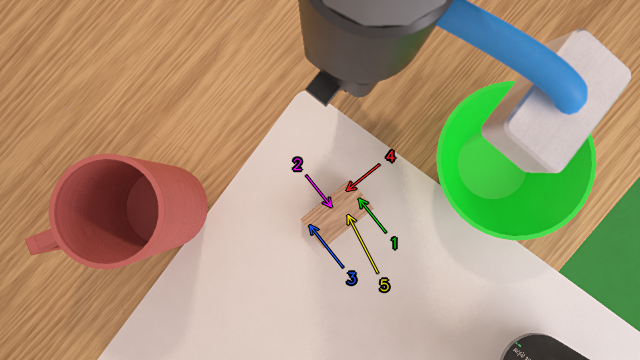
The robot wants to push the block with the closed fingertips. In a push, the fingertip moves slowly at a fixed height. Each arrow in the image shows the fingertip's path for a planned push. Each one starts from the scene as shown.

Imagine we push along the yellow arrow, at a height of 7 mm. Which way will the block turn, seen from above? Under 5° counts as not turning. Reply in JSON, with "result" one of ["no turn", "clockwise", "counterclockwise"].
{"result": "counterclockwise"}

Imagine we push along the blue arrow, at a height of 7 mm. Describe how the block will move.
It slides, and turns clockwise by about 45° (seen from above).
